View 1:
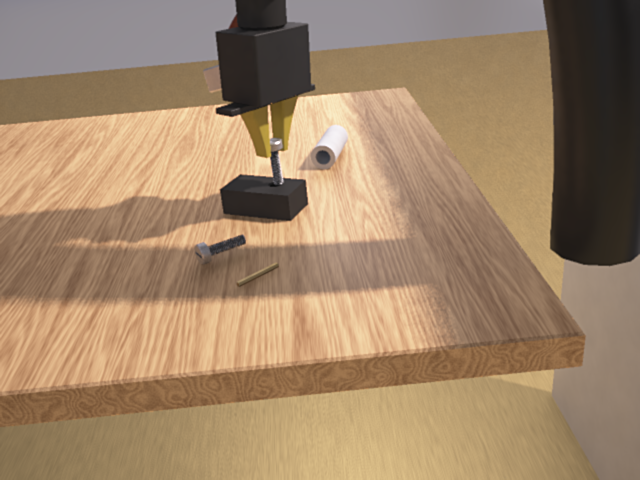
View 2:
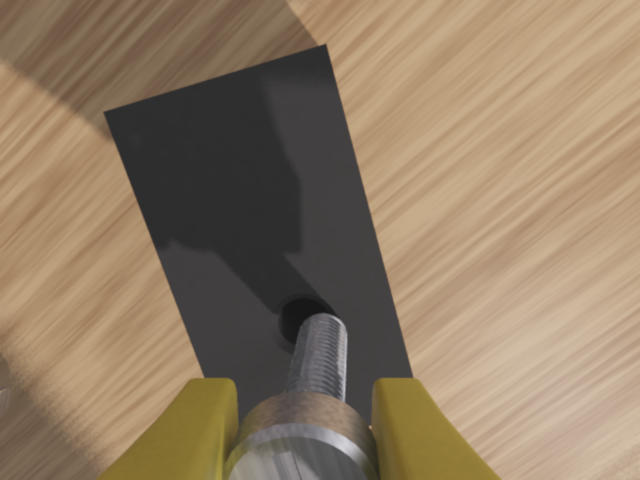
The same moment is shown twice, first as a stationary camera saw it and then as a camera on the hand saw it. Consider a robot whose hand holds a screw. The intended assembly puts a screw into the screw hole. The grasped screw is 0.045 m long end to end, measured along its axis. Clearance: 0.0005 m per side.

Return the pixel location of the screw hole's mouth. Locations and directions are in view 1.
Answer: [274, 184]
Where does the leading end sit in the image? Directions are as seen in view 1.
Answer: [278, 183]
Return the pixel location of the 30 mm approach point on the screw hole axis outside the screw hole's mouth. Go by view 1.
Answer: [271, 156]
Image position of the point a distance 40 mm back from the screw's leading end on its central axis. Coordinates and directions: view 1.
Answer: [272, 145]
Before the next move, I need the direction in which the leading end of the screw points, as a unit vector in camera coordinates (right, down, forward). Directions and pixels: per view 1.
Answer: [0.12, 0.88, 0.46]
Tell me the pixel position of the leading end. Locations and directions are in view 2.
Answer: [323, 334]
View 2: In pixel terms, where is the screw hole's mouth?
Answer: [303, 325]
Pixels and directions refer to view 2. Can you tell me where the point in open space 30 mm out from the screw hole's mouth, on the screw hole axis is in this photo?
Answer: [290, 414]
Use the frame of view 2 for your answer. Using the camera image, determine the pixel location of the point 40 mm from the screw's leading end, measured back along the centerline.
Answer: [303, 470]
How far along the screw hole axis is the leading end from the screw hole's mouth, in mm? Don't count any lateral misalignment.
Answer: 0 mm
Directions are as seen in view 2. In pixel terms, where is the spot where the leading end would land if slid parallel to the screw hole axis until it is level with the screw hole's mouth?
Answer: [323, 334]
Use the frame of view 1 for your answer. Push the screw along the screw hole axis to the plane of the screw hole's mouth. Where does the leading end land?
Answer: [278, 183]
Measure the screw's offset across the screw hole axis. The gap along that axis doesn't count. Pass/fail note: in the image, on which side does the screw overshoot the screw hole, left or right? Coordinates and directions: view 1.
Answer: Right
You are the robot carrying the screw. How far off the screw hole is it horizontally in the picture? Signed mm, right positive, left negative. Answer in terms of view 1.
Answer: +4 mm
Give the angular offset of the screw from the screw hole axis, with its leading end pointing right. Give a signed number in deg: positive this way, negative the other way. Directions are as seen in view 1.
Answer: 2.4
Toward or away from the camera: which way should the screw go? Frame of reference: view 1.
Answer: Toward the camera
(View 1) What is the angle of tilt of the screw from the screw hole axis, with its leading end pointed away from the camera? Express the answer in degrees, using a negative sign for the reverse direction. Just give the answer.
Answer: 0.5
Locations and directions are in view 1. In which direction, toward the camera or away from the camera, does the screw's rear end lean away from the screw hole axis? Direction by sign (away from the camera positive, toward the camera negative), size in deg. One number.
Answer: -0.5
